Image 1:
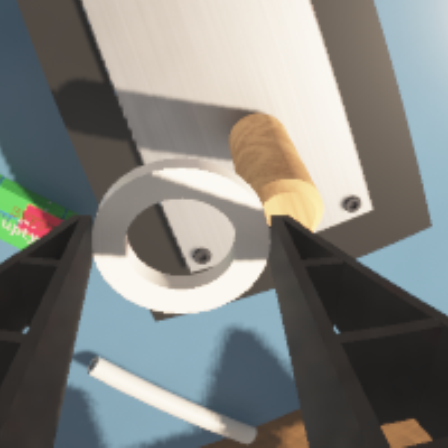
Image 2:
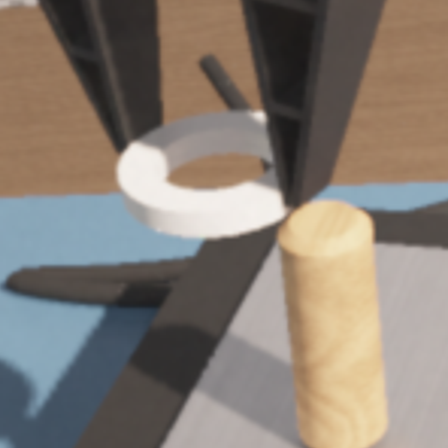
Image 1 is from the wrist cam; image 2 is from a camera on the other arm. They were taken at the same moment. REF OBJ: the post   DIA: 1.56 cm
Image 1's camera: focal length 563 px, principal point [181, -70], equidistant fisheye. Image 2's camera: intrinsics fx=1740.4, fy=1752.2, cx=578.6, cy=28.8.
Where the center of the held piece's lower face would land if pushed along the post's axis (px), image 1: [181, 228]

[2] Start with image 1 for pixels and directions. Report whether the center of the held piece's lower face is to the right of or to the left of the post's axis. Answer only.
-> Left
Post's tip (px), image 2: [323, 219]
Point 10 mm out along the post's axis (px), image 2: [318, 168]
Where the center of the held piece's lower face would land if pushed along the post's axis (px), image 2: [221, 194]
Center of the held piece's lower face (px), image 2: [220, 184]
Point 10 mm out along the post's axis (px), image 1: [296, 244]
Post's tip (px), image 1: [286, 218]
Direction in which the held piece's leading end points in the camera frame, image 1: [0.00, 0.00, 1.00]
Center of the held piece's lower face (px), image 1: [181, 233]
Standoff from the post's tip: 2 mm

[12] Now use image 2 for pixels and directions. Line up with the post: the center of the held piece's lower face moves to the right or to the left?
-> Right

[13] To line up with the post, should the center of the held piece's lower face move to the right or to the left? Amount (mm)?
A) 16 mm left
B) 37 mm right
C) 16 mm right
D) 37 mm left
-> C
